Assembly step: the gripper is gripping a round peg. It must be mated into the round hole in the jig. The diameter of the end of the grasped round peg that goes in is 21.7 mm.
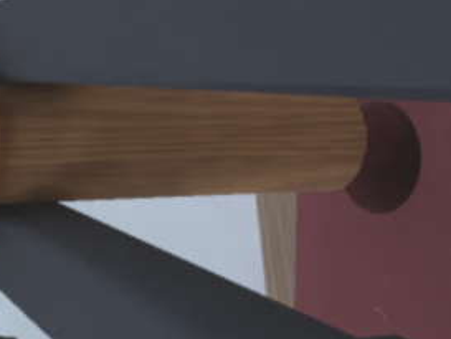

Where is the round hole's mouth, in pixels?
(376, 156)
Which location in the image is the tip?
(335, 134)
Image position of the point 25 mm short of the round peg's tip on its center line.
(221, 136)
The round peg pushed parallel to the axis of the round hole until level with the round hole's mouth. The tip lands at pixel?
(367, 136)
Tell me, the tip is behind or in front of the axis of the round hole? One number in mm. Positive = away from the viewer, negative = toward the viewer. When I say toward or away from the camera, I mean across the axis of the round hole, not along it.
2.8
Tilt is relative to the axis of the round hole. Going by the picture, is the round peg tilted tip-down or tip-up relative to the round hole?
tip-up
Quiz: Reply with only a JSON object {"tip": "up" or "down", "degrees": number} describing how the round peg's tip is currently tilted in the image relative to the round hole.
{"tip": "up", "degrees": 4.6}
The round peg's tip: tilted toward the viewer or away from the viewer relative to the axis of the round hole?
toward
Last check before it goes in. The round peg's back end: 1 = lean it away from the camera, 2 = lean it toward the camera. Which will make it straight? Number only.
2
